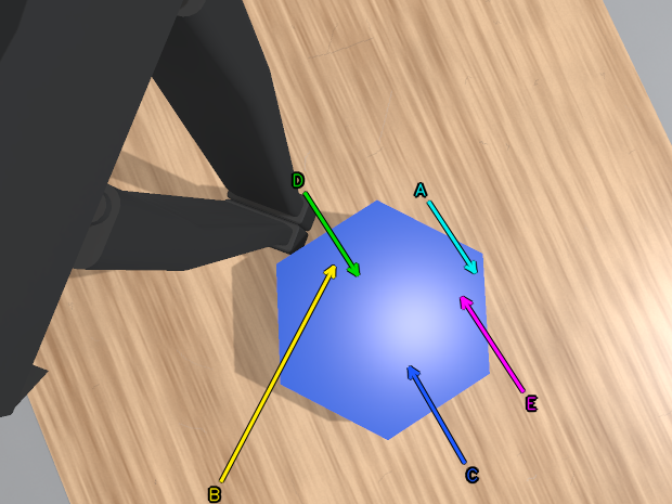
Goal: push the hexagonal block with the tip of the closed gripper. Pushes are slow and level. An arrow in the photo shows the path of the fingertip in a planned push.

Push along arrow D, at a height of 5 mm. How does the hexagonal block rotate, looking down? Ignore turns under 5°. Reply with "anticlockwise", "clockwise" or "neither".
neither
